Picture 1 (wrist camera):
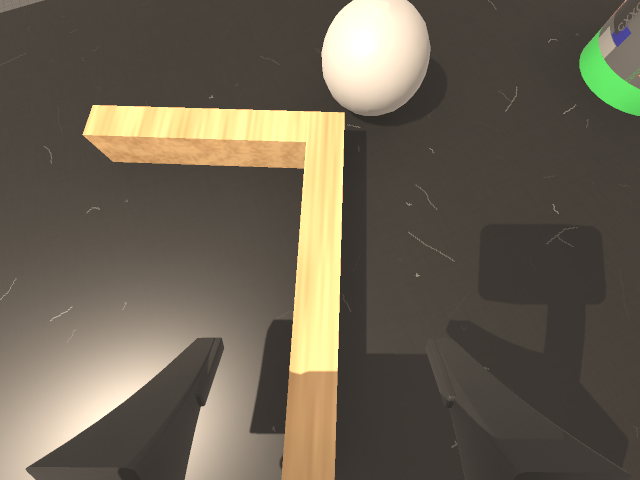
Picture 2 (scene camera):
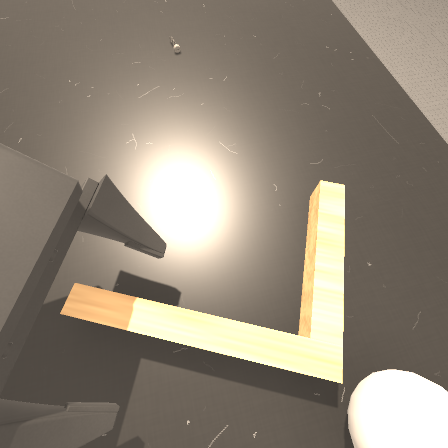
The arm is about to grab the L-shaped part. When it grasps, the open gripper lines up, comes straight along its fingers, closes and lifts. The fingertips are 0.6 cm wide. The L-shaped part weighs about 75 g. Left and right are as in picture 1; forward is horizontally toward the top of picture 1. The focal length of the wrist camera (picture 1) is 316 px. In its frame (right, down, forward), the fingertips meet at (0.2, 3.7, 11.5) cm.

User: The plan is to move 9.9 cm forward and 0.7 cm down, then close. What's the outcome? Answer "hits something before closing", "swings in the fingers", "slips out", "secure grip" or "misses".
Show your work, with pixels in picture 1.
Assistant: Open fingertips: (248, 129) and (400, 128)
Their height above the table: 2.8 cm
Way in: clear.
Between the pads: nothing. They close 0.2 cm to the side of it.
Answer: misses
